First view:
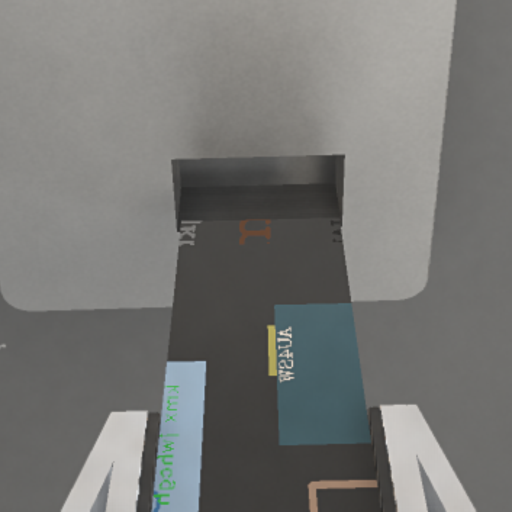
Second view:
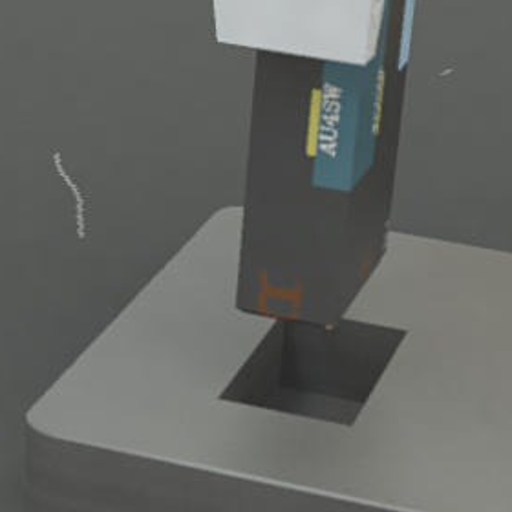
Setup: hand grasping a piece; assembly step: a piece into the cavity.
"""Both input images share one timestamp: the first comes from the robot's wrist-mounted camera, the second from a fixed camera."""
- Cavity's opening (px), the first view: x=258, y=194
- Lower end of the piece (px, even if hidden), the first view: x=260, y=244
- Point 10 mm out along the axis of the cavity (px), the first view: x=260, y=240
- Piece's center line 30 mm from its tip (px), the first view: x=264, y=434
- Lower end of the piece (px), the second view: x=313, y=285
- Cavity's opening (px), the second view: x=316, y=363
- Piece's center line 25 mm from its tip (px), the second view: x=334, y=73
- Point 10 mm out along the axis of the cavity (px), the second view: x=324, y=283
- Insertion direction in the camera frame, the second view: [-0.07, 0.92, 0.38]
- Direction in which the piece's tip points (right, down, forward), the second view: [-0.08, 0.93, 0.37]
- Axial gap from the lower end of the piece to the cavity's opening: 9.5 mm
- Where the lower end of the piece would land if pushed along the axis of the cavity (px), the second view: x=305, y=361
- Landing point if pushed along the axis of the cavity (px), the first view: x=259, y=200
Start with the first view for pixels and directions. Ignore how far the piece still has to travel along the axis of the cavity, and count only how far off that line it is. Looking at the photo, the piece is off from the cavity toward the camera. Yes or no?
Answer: No
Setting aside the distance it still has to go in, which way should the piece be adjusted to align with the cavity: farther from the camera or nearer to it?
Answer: Nearer
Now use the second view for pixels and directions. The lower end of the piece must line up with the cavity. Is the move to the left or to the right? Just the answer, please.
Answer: Right
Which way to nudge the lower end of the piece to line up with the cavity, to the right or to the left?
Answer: Right
